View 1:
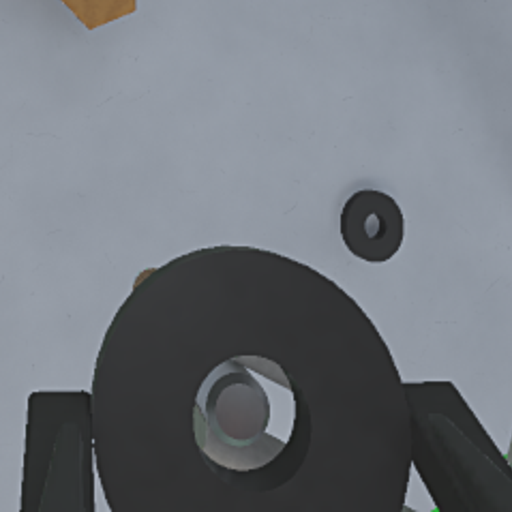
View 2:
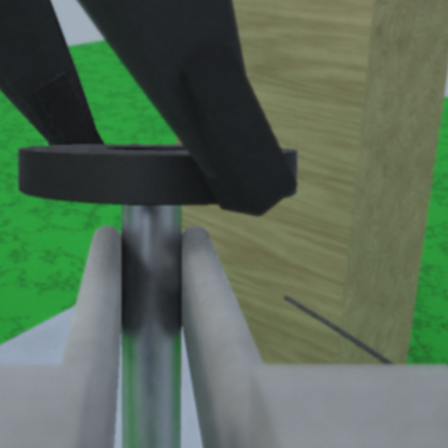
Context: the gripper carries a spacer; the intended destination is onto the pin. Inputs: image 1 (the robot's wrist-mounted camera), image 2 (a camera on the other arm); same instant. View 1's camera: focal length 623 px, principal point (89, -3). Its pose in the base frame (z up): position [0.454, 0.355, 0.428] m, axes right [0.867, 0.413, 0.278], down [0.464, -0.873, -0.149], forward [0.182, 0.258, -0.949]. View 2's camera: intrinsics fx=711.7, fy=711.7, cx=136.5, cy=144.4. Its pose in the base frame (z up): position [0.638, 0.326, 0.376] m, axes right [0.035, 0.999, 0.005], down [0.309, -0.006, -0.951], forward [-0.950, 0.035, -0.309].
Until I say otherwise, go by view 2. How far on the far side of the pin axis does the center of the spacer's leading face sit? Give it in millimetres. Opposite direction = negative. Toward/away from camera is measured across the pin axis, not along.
0.7

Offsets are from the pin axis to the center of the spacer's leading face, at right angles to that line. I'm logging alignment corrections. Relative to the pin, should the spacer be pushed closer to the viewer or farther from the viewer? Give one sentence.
It should be pushed closer to the viewer.

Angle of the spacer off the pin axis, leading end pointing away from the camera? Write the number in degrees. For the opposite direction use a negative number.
0
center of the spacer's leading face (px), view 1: (239, 405)
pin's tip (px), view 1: (239, 411)
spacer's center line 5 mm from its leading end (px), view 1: (248, 416)
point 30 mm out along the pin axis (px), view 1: (307, 506)
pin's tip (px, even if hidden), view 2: (151, 194)
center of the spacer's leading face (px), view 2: (156, 189)
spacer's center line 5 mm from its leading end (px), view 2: (157, 161)
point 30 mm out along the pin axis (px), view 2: (151, 20)
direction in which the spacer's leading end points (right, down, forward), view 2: [-0.01, 1.00, 0.03]
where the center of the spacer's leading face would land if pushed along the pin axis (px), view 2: (156, 193)
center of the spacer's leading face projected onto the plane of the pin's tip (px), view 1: (238, 403)
